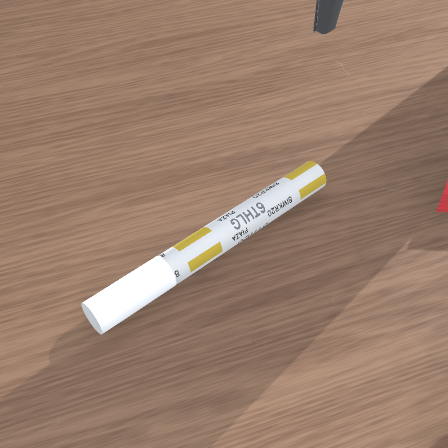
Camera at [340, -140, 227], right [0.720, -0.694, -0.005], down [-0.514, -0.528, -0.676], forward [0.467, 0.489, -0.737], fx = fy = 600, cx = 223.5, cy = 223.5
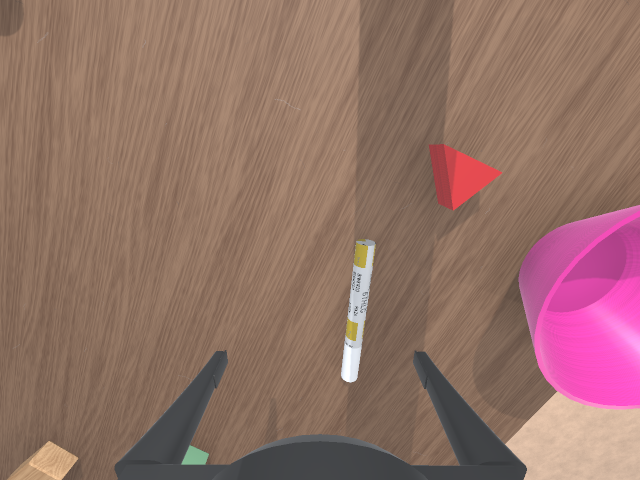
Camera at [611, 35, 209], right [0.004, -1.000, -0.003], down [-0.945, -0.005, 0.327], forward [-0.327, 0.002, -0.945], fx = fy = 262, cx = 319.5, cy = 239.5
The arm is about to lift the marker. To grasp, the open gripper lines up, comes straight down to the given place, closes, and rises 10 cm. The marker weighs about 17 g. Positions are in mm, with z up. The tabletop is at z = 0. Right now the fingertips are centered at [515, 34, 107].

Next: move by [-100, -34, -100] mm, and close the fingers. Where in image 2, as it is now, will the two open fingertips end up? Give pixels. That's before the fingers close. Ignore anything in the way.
[308, 361] and [401, 362]

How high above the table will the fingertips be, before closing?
7 mm

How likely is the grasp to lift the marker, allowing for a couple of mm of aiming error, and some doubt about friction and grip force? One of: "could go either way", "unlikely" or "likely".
likely

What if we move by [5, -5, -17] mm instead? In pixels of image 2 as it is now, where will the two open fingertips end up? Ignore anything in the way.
[246, 325] and [413, 325]

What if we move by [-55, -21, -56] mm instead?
[288, 358] and [407, 359]

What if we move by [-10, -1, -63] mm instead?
[259, 303] and [384, 303]

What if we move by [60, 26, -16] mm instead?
[168, 228] and [361, 228]
